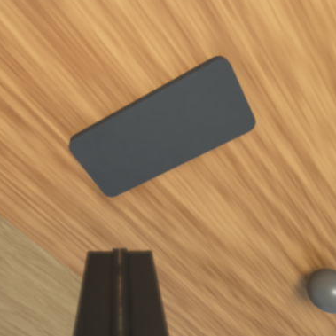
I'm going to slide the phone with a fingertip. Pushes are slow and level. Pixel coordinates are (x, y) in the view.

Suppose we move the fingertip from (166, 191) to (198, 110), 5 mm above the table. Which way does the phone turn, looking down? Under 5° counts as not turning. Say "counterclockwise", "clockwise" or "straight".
counterclockwise
